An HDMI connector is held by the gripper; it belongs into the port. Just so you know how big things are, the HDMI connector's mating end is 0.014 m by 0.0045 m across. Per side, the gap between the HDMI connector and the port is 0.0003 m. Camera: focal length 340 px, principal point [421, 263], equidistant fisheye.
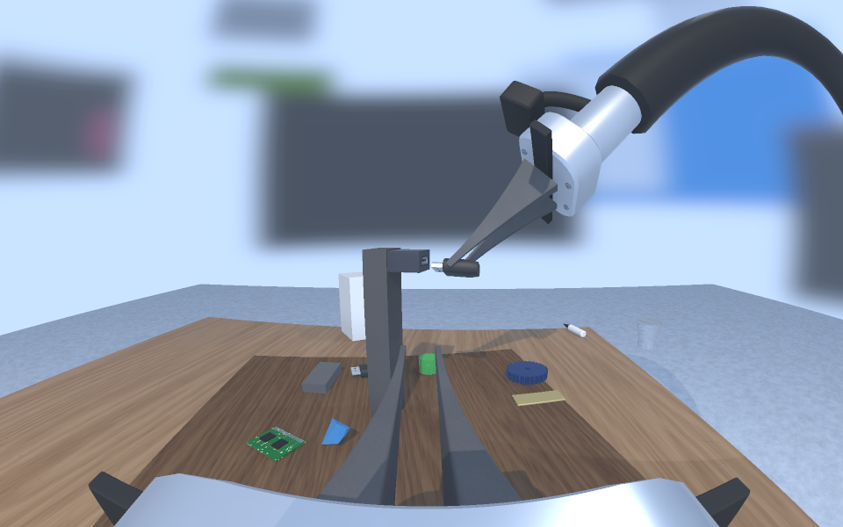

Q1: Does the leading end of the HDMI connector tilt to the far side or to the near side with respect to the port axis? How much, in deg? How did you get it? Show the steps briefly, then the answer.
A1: If it were straight, the HDMI connector would be seen about 73° from end-on
It's seen about 74° from end-on
Its back end leans 74 - 73 = 1° to the far side, so its leading end points to the near side
Final answer: 1 degree to the near side
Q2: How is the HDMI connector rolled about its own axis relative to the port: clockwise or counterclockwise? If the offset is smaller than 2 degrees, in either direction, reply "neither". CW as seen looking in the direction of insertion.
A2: Clockwise
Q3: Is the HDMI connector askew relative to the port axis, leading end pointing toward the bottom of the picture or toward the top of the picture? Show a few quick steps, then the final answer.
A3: Leading end at [433, 266]
30 mm back along its center line: [473, 269]
If it were straight, that would be at [473, 267]
The difference has a component of 1.6 px toward the bottom of the picture
At about 1.41 px/mm, that's 1.6 / 1.41 = 1.1 mm
Its back end leans asin(1.1 / 30) = 2° that way, so its leading end points toward the top of the picture
Final answer: Up
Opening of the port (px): [424, 260]
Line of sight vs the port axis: 71 degrees
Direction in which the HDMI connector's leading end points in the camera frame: [-0.95, -0.06, 0.30]
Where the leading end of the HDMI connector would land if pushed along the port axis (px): [427, 266]
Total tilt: 3 degrees
